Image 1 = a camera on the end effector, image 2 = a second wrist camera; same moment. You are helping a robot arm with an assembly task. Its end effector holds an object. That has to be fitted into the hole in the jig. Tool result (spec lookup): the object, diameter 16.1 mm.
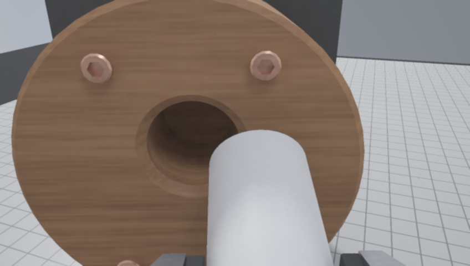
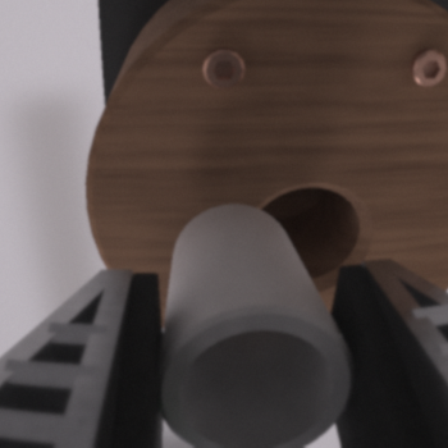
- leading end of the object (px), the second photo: [232, 261]
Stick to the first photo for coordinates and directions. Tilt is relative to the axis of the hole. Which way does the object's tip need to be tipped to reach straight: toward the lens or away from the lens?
Away from the lens, by 17°.
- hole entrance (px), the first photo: [192, 149]
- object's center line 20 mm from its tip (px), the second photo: [245, 332]
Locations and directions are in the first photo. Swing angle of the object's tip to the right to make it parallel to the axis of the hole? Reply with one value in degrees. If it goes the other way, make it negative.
1
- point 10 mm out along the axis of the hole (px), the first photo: [187, 178]
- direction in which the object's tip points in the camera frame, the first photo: [-0.02, -0.65, 0.76]
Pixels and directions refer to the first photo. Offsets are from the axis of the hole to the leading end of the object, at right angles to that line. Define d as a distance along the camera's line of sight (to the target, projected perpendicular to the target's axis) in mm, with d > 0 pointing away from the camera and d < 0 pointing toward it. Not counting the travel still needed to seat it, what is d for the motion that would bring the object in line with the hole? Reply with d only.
-0.7
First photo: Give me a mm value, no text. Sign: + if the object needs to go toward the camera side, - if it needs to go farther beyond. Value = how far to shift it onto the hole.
0.7
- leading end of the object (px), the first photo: [257, 166]
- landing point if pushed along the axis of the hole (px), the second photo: [230, 241]
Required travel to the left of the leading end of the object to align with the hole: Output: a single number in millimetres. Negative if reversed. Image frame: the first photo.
11.2
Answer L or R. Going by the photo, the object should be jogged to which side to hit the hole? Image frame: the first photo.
L
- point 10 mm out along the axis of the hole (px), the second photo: [321, 287]
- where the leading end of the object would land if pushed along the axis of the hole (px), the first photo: [255, 153]
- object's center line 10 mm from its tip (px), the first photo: [263, 216]
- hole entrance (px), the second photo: [306, 243]
